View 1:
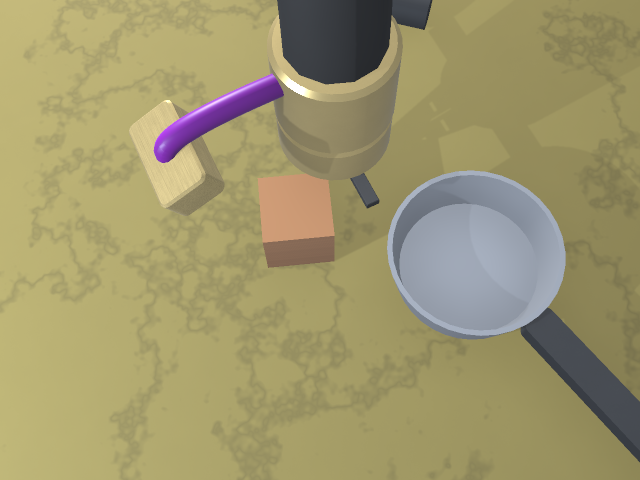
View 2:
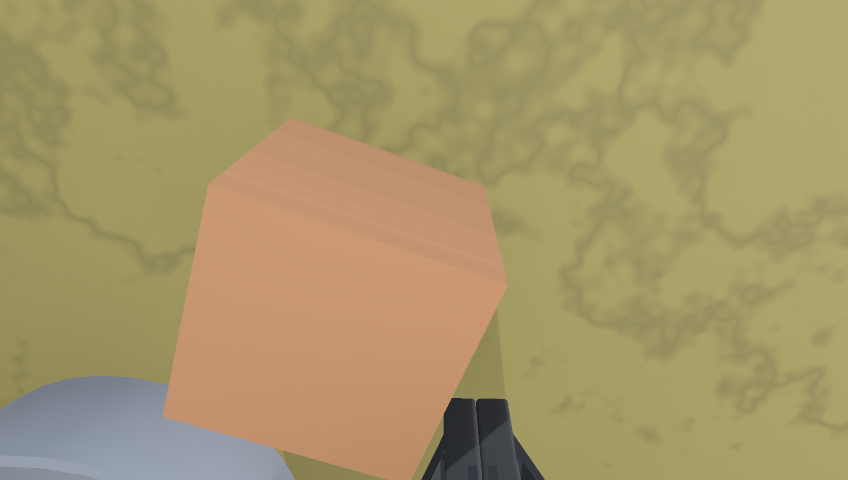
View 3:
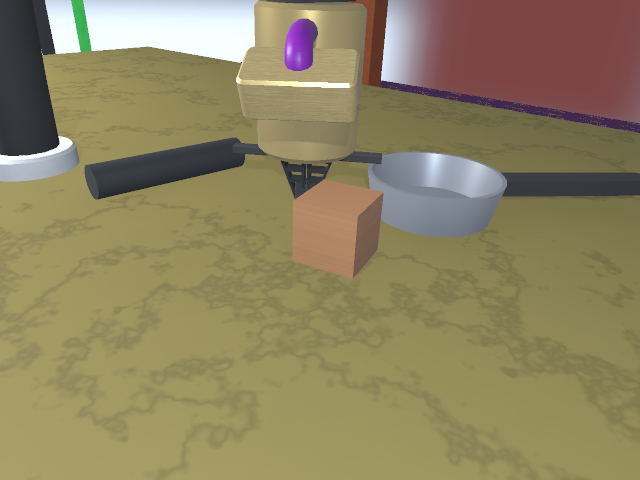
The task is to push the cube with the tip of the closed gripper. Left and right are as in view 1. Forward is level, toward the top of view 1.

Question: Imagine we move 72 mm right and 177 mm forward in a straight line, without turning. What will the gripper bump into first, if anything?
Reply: The rod
